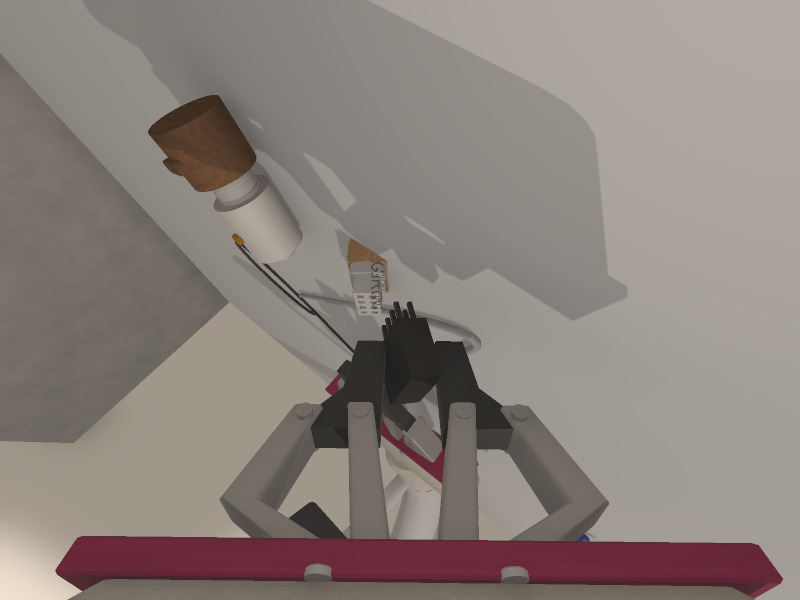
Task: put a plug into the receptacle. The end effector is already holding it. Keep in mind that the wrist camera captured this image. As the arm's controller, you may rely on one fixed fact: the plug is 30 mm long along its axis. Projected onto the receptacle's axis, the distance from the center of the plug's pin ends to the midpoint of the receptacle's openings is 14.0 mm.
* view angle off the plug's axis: 58.6°
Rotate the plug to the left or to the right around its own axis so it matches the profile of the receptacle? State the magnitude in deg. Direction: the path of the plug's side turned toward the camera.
left, 19.9°
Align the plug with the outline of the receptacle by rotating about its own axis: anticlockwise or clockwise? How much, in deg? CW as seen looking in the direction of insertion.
anticlockwise, 19.9°
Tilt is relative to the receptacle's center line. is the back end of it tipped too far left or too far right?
right
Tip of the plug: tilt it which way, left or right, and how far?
12.7° to the right
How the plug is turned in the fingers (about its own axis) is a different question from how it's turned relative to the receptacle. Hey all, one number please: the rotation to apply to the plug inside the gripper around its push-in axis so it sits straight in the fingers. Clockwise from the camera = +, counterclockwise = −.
-19.0°
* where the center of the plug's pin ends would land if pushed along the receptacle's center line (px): (396, 282)
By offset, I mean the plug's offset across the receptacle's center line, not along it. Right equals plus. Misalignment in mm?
11 mm
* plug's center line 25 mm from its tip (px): (412, 377)
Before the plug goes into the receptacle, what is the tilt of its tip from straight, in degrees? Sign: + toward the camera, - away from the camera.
-7.9°
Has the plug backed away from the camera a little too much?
No
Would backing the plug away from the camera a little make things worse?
No
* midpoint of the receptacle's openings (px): (367, 305)
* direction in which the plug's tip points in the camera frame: [-0.22, -0.80, 0.55]
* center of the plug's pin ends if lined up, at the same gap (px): (366, 335)
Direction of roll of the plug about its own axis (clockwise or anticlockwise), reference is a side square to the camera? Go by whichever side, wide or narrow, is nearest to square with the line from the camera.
clockwise
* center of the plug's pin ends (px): (395, 314)
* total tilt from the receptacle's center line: 14.9°
